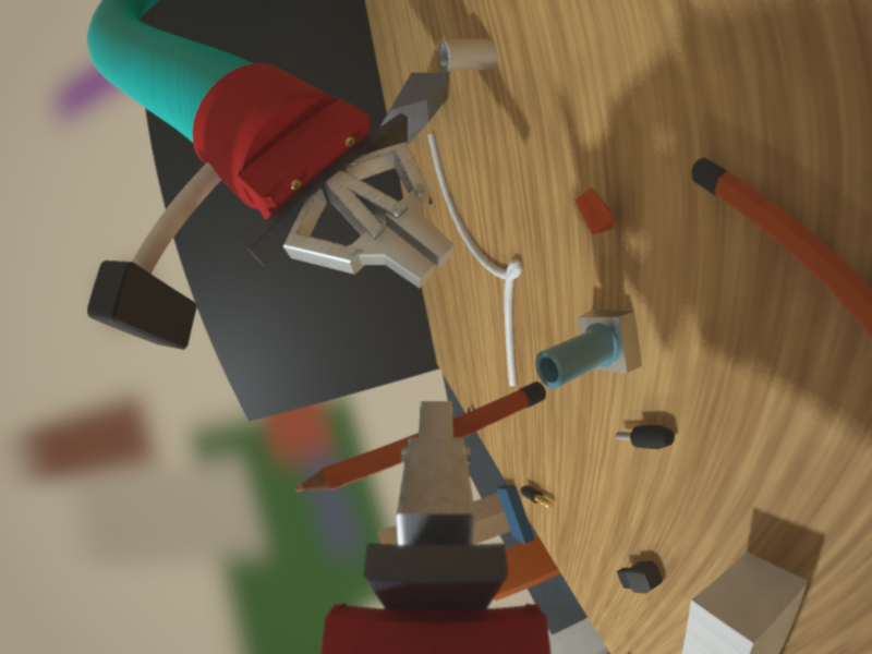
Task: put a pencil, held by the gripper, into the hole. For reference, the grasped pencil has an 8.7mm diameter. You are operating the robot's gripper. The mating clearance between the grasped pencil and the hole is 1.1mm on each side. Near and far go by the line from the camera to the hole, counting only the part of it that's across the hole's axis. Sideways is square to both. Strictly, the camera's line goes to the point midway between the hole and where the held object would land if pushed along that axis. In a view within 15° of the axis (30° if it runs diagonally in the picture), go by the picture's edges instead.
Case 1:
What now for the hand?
Move the pencil 6.0 mm up in the image and 10.4 mm toward the camera. Then guide it straight in.

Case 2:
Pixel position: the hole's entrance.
[548, 370]

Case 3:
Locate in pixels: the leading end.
[540, 390]

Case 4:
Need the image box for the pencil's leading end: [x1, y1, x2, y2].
[535, 382, 546, 397]

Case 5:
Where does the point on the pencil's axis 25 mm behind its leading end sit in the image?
[491, 413]

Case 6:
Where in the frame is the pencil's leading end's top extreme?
[537, 382]

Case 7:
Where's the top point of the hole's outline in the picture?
[542, 357]

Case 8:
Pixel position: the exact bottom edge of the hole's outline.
[554, 382]

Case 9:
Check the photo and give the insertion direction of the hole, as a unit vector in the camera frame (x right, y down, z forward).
[0.88, -0.27, 0.39]

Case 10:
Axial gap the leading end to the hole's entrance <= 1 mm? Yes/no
yes

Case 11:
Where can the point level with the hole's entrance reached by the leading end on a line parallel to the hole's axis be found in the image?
[541, 390]

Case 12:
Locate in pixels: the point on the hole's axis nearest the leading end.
[548, 370]

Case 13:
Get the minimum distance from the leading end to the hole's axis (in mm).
12.0
